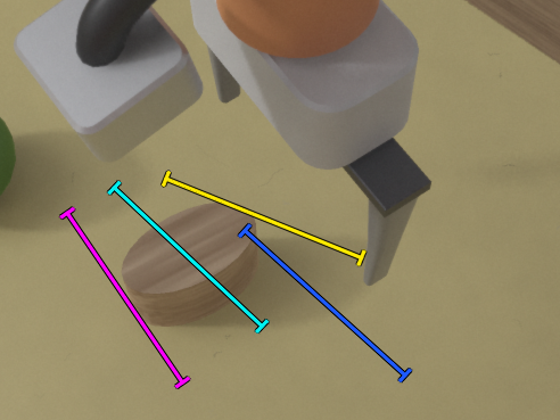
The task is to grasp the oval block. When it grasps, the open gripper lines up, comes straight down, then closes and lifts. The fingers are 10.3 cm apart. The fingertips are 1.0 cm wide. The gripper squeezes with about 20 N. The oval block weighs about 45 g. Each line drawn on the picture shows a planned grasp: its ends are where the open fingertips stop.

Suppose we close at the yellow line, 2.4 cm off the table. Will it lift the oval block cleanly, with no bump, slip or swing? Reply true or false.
false
